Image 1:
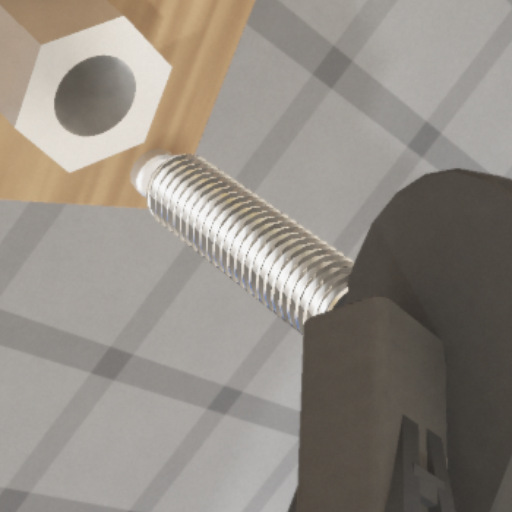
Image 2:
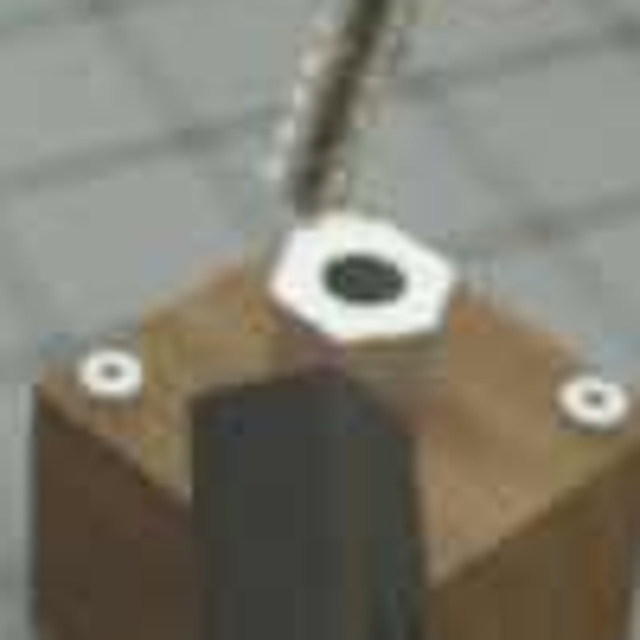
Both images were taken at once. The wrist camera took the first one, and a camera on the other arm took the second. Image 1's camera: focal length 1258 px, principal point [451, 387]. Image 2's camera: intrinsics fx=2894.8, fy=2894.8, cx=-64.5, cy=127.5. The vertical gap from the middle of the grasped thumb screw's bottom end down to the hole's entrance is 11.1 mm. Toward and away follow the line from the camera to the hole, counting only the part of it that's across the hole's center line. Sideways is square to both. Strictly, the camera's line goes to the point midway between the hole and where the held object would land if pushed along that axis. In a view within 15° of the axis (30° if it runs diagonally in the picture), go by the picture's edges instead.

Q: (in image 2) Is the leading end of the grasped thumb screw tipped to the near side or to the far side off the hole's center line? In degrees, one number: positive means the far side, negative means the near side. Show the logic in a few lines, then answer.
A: If it were straight, the grasped thumb screw would be seen about 52° from end-on
It's seen about 52° from end-on
Its tail end leans 52 - 52 = 0°
Answer: 0
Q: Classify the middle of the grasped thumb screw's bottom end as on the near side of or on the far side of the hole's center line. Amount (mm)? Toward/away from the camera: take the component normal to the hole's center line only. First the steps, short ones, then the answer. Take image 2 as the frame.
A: Image 2: leading end at [307, 190], hole at [362, 279]
Image 1: leading end at [180, 189], hole at [95, 96]
Let g be the gap along the axis, d the offset away from image 2's camera, and s the offset to the right in image 2
s ≈ -6.0 mm
In image 2 it looks 7.7 mm out along the axis: 0.77 g + 0.64 d + 0.01 s = 7.7
In image 1 it looks 0.8 mm across the axis (down is positive): 0.95 d - 0.33 s = 0.8
Solving: g = 11.1 mm, d = -1.2 mm
Answer: Near side, 1.2 mm
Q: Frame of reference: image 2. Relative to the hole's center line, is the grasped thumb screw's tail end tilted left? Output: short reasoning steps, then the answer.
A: Leading end at [307, 190]
20 mm back along its center line: [369, 23]
If it were straight, that would be at [322, 12]
The difference has a component of 47.8 px right
At about 11.4 px/mm, that's 47.8 / 11.4 = 4.2 mm
Its tail end leans asin(4.2 / 20) = 12° that way, so its leading end points left
Answer: No
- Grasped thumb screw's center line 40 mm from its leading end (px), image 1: [421, 367]
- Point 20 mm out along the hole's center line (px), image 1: [203, 201]
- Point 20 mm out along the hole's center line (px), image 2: [380, 111]
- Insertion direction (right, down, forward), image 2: [0.01, 0.80, 0.60]
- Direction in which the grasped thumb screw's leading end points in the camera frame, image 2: [-0.20, 0.75, 0.63]
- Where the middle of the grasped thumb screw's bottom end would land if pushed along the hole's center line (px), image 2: [299, 281]
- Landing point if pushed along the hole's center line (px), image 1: [124, 134]
